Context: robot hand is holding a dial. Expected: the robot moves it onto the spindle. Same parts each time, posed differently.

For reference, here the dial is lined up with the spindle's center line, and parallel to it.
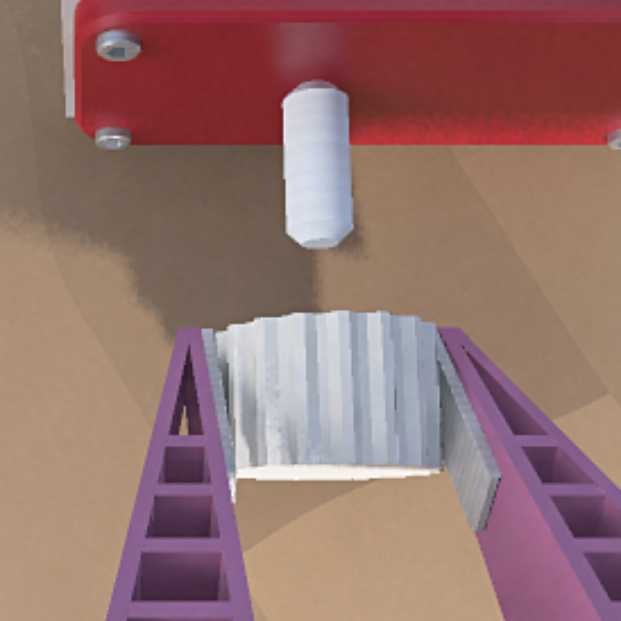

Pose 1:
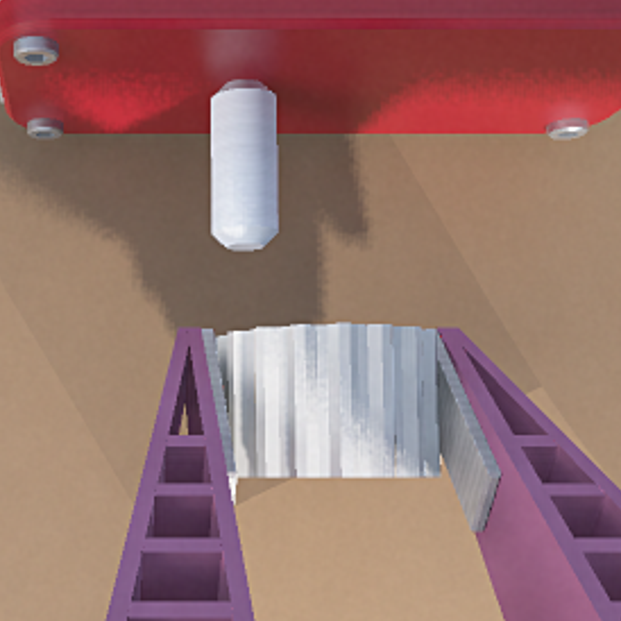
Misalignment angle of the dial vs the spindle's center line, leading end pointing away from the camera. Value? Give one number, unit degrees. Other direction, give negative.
0
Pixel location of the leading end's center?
(323, 337)
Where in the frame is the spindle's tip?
(245, 246)
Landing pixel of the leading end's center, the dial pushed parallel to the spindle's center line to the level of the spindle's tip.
(322, 246)
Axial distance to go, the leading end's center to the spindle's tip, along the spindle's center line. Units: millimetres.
11.7 mm

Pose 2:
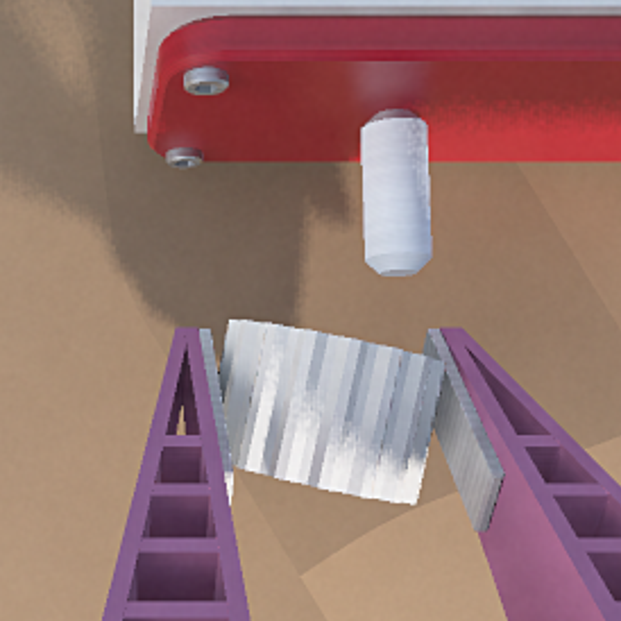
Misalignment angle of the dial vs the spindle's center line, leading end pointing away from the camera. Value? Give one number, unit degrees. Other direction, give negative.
-4
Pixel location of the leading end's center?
(335, 342)
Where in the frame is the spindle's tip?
(398, 273)
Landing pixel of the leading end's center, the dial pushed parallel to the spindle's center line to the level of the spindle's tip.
(333, 268)
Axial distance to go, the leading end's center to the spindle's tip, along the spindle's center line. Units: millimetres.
9.5 mm

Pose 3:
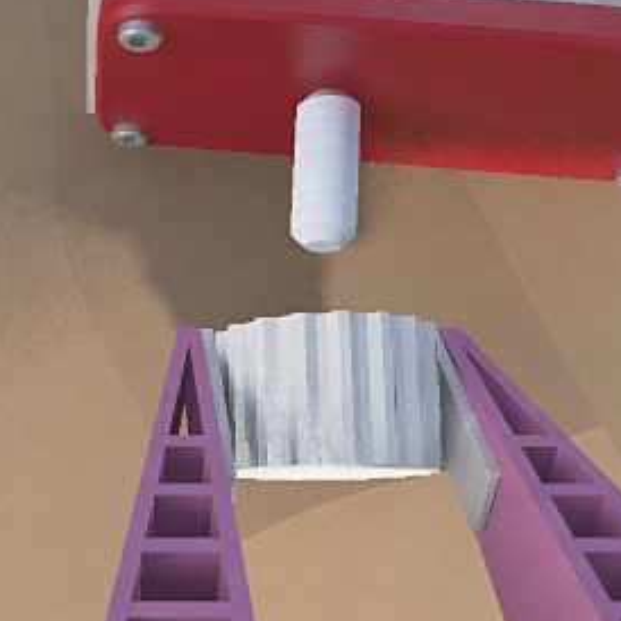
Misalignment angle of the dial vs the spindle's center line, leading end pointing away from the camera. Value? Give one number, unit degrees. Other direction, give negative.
-3
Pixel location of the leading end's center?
(323, 334)
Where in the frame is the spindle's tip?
(322, 246)
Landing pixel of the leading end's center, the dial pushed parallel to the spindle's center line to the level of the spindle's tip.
(327, 241)
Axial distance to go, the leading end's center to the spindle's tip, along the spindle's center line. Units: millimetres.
12.4 mm
